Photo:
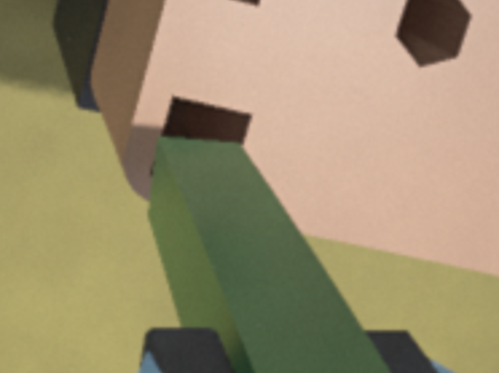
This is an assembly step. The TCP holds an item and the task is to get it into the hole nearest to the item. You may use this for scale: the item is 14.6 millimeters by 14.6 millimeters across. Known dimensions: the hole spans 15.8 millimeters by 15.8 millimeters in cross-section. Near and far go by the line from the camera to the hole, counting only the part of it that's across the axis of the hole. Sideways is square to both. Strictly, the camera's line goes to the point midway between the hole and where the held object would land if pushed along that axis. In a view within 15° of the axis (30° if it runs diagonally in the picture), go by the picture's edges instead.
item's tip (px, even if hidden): [193, 178]
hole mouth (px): [201, 144]
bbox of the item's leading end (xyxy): [150, 138, 236, 216]
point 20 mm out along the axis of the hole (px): [229, 187]
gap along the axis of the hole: 8 mm
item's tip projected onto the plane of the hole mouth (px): [183, 161]
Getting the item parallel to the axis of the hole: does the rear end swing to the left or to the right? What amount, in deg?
right, 2 degrees
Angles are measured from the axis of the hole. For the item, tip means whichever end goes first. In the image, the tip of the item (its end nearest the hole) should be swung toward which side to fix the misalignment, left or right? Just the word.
left
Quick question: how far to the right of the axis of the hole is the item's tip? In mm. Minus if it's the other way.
-4
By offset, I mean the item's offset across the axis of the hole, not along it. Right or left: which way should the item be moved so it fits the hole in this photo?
right
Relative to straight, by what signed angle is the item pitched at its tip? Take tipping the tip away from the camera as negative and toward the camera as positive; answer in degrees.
-2°
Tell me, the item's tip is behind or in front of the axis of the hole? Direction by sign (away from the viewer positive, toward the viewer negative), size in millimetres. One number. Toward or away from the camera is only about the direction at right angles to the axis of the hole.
1
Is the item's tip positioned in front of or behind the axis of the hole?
behind
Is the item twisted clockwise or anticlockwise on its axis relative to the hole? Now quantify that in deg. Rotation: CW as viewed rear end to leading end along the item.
anticlockwise, 9 degrees
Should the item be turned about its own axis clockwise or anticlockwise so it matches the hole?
clockwise
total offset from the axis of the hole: 4 mm
